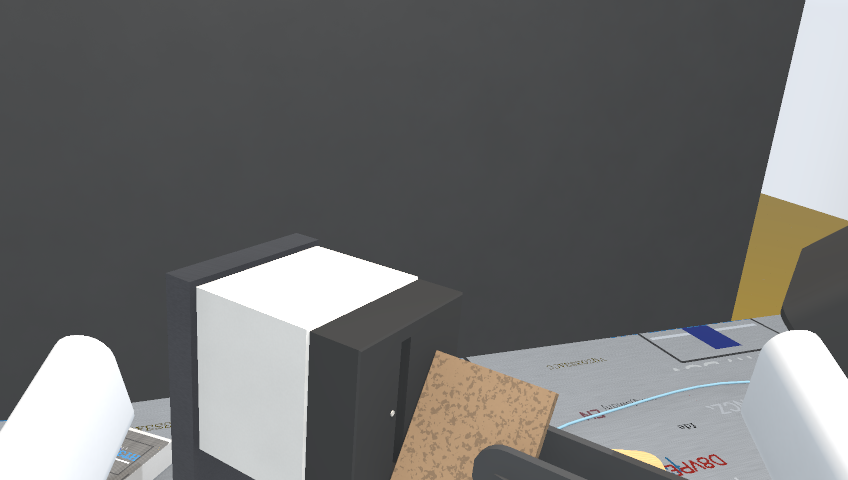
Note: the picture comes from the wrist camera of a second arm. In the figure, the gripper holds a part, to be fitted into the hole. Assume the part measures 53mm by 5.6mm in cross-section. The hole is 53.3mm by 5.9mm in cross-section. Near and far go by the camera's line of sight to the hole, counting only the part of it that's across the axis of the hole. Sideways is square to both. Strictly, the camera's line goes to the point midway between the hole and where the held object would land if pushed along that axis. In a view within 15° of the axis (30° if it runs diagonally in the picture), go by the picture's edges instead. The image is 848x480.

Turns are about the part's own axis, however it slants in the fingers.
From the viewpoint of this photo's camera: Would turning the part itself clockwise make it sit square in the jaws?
No
